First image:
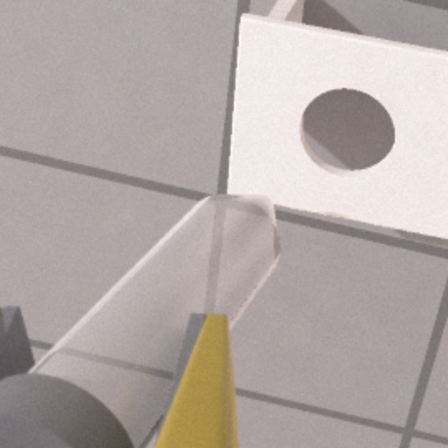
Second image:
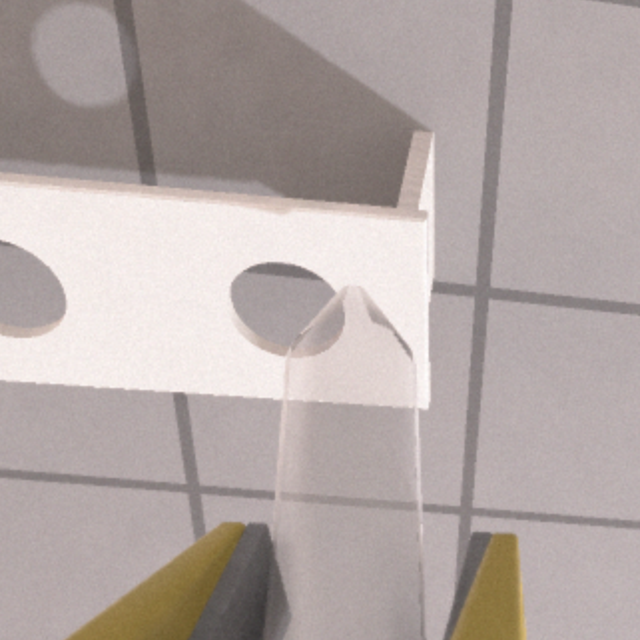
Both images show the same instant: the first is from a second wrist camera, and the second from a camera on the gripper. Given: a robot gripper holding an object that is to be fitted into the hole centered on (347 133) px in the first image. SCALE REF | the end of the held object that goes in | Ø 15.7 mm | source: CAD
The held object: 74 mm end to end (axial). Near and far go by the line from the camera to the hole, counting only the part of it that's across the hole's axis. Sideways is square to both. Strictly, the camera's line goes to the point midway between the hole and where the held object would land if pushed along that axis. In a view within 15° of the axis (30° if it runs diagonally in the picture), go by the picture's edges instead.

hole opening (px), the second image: (286, 311)
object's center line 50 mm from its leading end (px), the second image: (347, 600)
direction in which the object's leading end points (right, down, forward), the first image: [0.25, -0.46, 0.85]
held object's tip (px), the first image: (262, 204)
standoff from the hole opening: 11 mm

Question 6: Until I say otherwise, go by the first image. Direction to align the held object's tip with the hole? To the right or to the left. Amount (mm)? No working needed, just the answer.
right, 9 mm

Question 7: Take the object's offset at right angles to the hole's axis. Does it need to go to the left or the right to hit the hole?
right
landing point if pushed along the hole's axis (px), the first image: (275, 176)
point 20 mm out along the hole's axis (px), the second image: (258, 398)

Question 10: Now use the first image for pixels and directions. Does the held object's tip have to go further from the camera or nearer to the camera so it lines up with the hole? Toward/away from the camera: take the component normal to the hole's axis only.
nearer
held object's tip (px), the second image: (353, 296)
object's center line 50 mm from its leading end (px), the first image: (127, 364)

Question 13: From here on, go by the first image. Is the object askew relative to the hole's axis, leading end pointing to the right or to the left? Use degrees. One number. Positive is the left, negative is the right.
-8

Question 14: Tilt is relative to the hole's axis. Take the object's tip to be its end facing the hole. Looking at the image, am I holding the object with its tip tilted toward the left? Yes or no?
No

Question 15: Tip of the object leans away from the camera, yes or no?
Yes
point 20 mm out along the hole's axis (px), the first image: (327, 189)
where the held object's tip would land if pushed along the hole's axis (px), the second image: (364, 253)
